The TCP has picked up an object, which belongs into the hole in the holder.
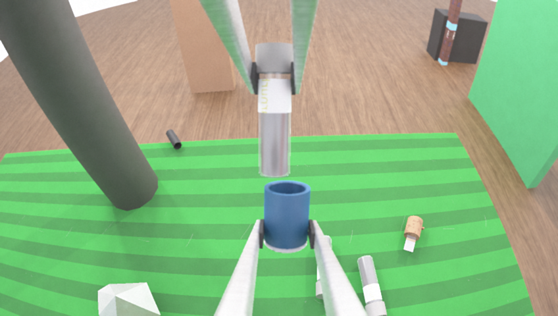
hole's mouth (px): [287, 187]
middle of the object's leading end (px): [274, 174]
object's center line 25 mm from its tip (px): [274, 127]
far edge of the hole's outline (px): [287, 181]
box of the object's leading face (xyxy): [260, 170, 288, 178]
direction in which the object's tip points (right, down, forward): [-0.01, 0.98, 0.22]
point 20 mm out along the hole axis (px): [288, 150]
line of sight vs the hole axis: 71°
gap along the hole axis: 6.6 mm
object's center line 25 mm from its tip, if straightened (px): [275, 127]
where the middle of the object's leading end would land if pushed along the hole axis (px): [274, 186]

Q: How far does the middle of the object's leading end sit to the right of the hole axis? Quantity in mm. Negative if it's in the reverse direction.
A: -7.1

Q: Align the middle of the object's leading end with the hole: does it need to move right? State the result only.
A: yes

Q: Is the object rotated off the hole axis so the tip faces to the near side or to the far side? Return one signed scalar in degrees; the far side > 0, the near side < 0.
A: -1

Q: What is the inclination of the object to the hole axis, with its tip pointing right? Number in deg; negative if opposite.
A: 1

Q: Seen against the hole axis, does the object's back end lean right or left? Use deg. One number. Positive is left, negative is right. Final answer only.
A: 1
